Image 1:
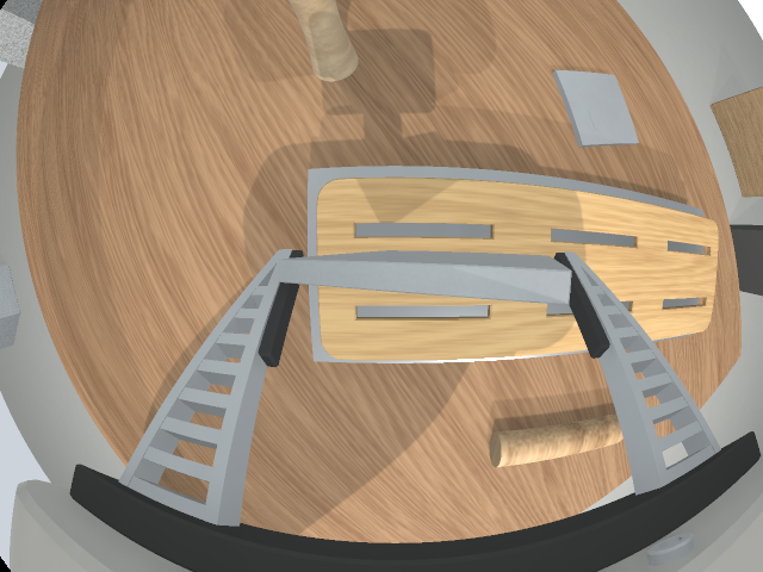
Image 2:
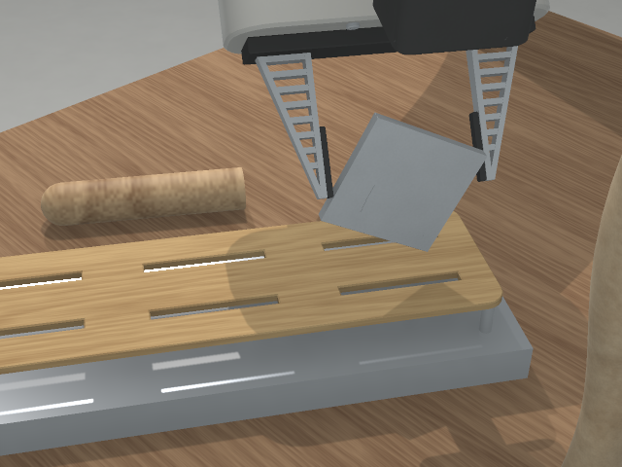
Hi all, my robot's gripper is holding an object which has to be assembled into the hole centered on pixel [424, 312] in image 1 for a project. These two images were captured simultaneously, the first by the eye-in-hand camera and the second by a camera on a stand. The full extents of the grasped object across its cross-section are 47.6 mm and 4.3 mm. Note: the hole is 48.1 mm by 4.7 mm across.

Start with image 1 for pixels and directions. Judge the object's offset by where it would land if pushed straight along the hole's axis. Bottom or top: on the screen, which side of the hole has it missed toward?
top

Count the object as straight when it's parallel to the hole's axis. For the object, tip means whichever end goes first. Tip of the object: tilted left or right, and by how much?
Right by 26°

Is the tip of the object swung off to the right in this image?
Yes.

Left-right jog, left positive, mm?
9.2 mm

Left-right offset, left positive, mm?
-9.2 mm

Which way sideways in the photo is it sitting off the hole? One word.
right
